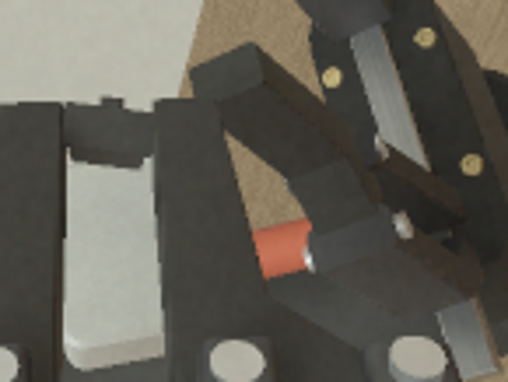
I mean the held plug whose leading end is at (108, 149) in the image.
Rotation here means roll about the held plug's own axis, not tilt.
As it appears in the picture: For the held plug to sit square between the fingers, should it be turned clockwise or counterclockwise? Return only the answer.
counterclockwise
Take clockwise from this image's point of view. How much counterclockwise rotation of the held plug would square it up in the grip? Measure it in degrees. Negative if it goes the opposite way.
9
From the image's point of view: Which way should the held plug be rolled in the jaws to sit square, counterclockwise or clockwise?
counterclockwise
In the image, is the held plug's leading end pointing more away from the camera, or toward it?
away
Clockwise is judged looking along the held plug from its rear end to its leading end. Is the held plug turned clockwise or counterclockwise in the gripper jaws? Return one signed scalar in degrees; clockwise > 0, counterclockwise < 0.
9
